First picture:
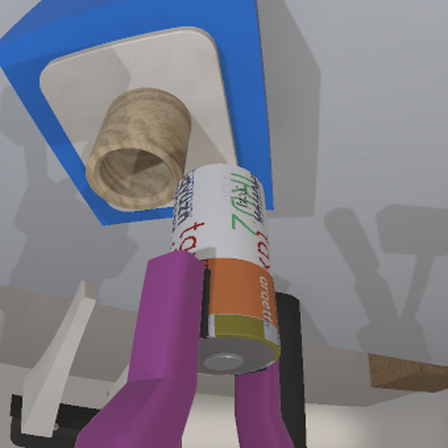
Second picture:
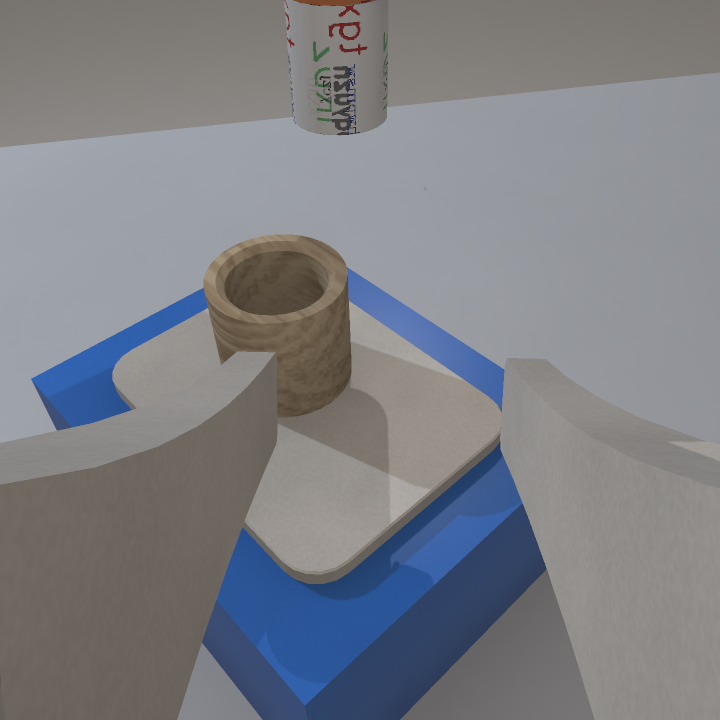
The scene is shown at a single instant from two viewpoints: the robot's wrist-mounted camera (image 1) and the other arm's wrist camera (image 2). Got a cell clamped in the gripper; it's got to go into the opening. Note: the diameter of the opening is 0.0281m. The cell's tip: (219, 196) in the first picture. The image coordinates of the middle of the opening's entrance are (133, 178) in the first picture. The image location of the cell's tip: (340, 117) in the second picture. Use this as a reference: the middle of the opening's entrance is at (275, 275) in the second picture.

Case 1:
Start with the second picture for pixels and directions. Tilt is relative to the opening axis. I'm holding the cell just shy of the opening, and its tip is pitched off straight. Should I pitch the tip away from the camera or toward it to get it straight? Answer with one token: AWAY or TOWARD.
AWAY
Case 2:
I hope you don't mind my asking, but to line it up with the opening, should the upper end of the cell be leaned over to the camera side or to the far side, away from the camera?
Camera side
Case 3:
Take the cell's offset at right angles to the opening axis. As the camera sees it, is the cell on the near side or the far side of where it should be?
the far side
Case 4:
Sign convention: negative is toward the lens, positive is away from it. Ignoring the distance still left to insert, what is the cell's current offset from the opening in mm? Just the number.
33.8
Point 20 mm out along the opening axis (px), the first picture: (123, 219)
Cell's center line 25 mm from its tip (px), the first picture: (220, 265)
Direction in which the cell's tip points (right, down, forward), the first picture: [-0.06, -0.89, 0.44]
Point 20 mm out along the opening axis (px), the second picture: (267, 211)
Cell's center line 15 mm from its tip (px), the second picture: (338, 60)
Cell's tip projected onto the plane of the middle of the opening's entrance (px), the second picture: (343, 201)
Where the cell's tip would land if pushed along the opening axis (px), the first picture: (223, 138)
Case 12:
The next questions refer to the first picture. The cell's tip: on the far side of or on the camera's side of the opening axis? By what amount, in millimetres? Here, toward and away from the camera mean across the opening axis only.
26.8 mm to the camera's side
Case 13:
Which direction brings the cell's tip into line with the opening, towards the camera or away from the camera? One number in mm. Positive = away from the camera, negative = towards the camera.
26.8
